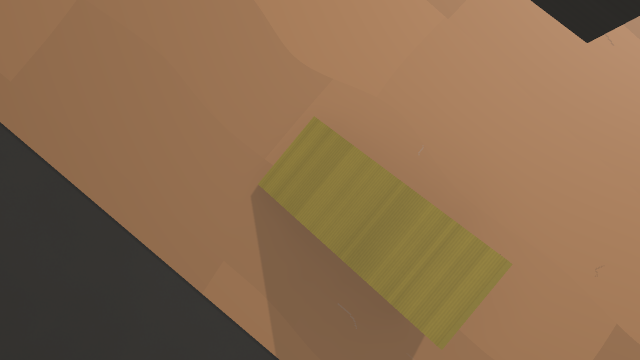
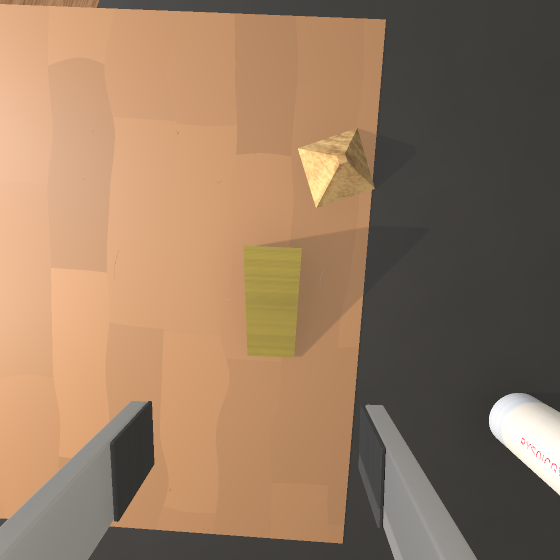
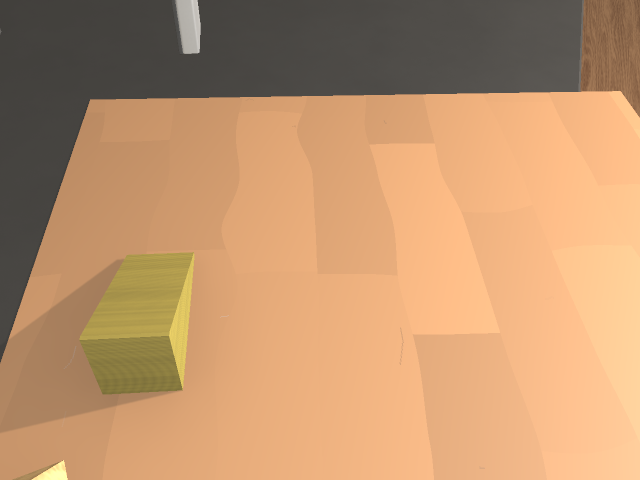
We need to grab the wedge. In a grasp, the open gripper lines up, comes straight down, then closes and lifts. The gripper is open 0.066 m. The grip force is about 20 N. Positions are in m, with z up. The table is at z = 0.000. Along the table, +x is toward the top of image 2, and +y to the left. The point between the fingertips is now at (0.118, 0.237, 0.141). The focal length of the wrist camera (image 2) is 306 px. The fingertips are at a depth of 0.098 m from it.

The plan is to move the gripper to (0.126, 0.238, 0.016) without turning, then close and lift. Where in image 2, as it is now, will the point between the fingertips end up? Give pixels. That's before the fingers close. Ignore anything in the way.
(271, 320)

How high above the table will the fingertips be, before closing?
0.016 m

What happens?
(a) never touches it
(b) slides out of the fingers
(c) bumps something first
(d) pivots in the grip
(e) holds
e
